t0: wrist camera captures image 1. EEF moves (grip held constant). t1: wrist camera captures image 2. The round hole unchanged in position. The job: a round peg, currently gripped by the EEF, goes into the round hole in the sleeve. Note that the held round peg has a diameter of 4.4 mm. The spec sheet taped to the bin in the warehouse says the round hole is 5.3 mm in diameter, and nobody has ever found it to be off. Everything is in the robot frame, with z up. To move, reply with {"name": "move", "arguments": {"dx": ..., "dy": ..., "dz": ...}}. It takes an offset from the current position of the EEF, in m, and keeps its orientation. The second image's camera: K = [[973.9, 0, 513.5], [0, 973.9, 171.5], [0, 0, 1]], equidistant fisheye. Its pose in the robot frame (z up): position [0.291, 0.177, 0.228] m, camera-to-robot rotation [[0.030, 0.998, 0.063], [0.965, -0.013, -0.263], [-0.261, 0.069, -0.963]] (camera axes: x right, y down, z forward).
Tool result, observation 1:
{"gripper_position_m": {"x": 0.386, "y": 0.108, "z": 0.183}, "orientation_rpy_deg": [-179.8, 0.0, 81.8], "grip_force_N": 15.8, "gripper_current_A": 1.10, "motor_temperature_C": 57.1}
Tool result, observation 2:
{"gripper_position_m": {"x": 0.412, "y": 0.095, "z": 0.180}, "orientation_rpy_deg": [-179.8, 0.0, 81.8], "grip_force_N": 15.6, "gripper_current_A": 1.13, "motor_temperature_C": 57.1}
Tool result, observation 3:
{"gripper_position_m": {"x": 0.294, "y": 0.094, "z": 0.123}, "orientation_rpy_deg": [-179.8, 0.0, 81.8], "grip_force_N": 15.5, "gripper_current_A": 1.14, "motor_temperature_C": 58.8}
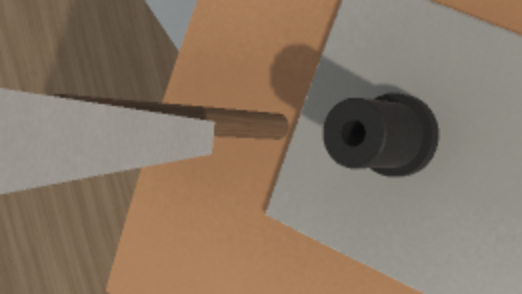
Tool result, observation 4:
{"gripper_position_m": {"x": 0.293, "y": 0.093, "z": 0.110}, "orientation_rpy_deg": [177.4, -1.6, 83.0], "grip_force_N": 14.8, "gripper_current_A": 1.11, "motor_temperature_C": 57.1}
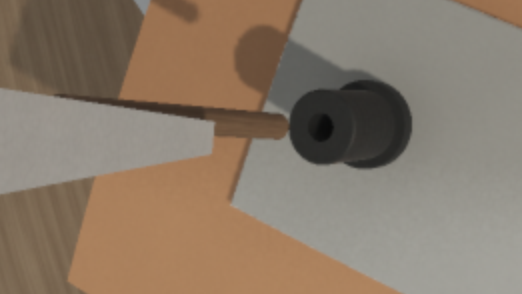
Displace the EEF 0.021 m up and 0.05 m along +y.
{"name": "move", "arguments": {"dx": 0.000, "dy": 0.050, "dz": 0.021}}
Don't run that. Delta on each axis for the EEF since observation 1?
{"x": -0.093, "y": -0.015, "z": -0.073}
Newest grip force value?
14.8 N
